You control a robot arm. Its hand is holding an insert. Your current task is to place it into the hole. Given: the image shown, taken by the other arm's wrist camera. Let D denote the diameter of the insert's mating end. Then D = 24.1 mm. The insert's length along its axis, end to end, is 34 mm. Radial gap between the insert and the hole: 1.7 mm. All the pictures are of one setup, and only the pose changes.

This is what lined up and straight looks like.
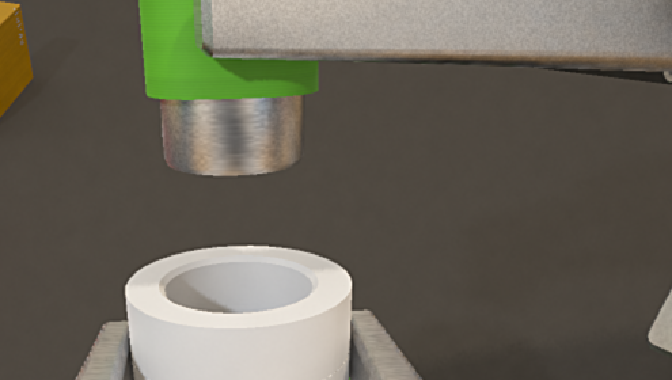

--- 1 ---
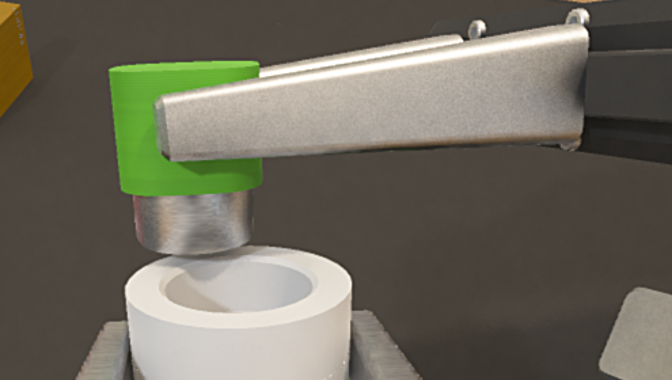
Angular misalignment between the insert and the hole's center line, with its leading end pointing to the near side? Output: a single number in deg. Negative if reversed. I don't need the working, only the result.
2

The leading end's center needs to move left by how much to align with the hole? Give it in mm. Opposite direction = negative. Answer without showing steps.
-7.9

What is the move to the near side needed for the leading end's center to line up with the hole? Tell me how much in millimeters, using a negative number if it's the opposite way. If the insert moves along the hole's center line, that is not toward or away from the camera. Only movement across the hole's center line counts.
18.8
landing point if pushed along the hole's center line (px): (196, 250)
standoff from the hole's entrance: 2.8 mm

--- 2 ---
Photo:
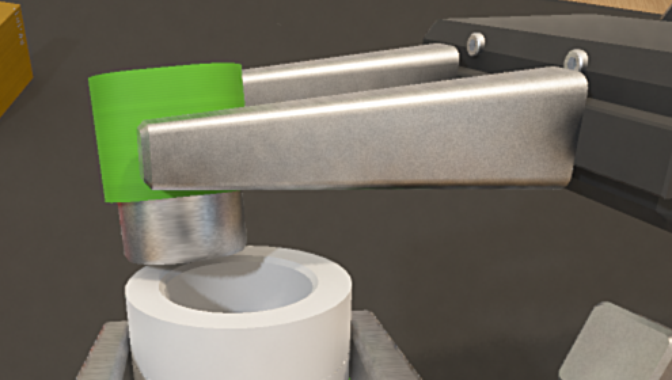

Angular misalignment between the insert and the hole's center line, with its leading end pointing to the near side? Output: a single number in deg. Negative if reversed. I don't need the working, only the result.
10

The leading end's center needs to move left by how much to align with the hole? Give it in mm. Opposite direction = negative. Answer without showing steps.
-9.6

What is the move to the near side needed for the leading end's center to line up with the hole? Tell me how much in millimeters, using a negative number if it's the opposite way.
10.9
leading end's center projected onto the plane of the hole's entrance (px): (187, 264)
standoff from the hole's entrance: 2.2 mm

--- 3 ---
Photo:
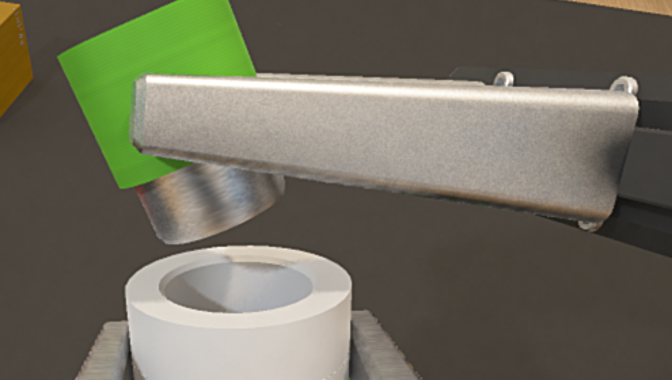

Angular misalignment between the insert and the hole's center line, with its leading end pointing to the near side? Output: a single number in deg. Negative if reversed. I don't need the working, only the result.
3

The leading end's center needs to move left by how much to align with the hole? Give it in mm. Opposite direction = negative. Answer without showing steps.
-2.2

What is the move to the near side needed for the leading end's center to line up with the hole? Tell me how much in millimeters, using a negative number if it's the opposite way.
-2.0
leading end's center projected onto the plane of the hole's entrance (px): (226, 285)
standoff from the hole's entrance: 13.4 mm
